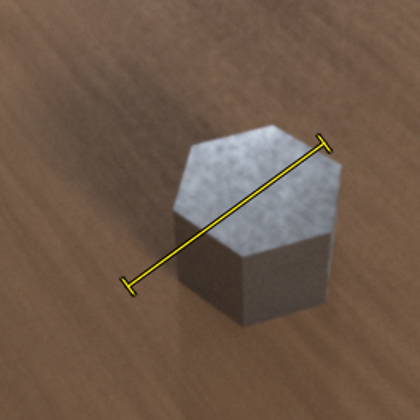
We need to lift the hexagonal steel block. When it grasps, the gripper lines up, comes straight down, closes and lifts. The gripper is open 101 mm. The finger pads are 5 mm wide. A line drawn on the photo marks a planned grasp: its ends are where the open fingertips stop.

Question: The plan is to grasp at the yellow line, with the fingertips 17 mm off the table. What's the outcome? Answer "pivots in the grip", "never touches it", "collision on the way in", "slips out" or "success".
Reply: success
